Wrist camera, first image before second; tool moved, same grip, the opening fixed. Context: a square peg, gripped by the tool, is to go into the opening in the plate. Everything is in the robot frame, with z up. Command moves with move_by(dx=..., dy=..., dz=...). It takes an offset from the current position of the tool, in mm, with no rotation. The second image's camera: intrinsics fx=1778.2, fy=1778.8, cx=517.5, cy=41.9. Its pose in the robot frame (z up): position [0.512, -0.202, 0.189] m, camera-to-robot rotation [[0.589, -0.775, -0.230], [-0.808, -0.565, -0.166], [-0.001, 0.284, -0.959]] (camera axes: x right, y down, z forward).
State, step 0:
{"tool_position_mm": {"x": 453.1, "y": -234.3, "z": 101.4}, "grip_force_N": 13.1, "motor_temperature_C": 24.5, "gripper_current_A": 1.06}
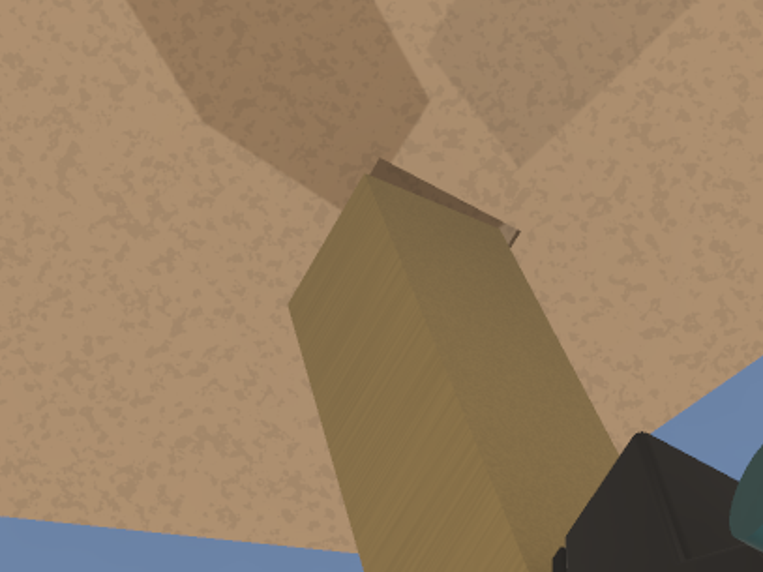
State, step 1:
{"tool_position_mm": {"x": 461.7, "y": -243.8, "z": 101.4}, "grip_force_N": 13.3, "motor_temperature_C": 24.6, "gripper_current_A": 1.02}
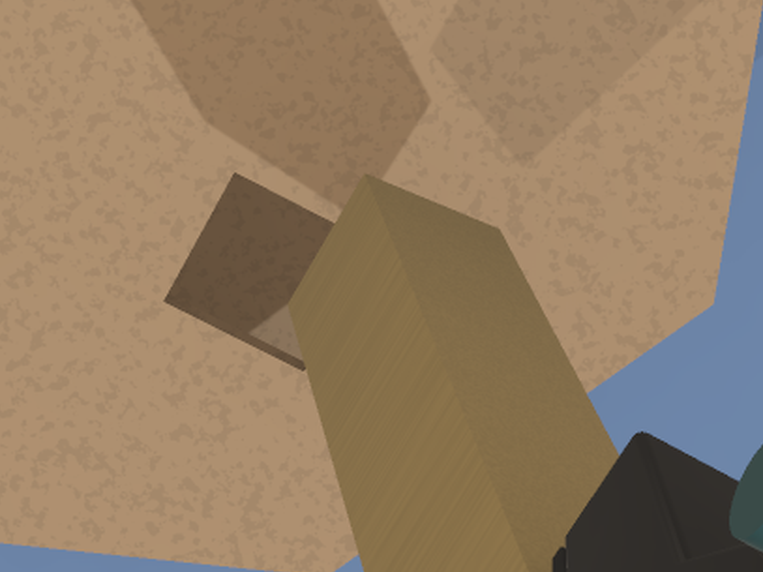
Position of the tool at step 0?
{"x": 453.1, "y": -234.3, "z": 101.4}
